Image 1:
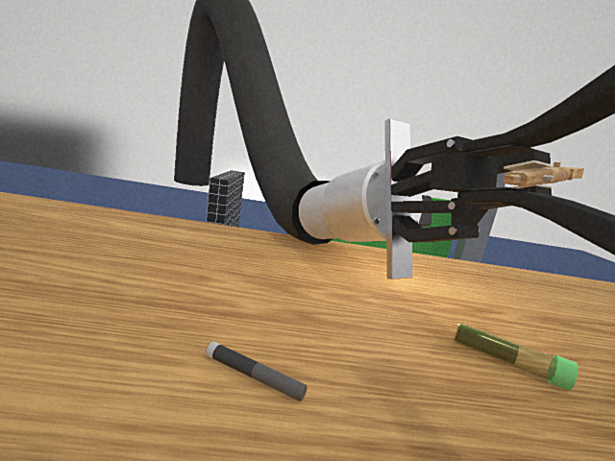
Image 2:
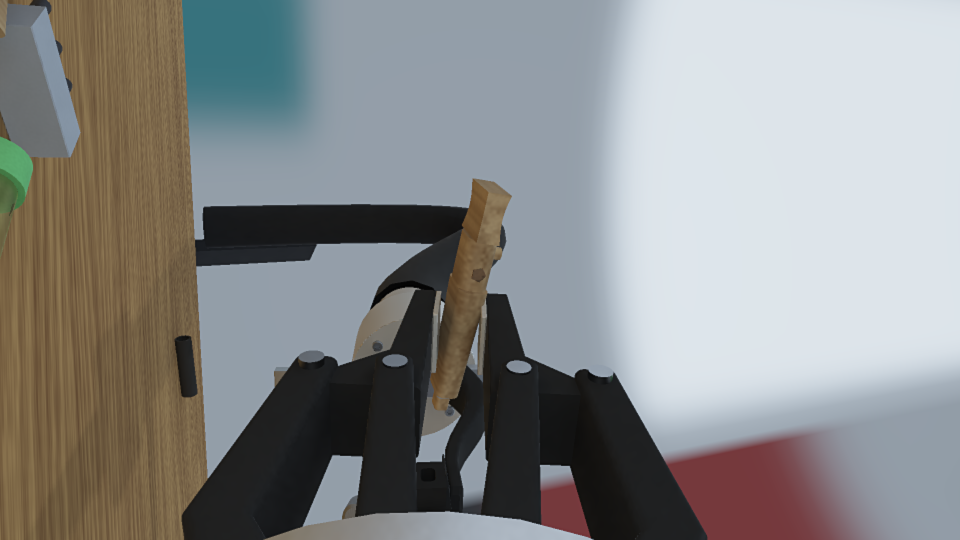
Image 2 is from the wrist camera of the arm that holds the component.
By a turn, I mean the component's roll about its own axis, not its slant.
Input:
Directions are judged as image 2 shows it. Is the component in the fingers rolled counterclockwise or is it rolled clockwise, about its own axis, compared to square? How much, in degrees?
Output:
17° counterclockwise
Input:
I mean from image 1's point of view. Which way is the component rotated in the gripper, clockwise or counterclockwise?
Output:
Clockwise
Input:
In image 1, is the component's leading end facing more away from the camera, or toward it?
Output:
Toward
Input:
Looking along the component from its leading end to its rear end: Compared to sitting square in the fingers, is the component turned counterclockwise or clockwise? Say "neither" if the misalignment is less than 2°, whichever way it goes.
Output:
Clockwise
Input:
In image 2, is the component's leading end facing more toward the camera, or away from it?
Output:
Away
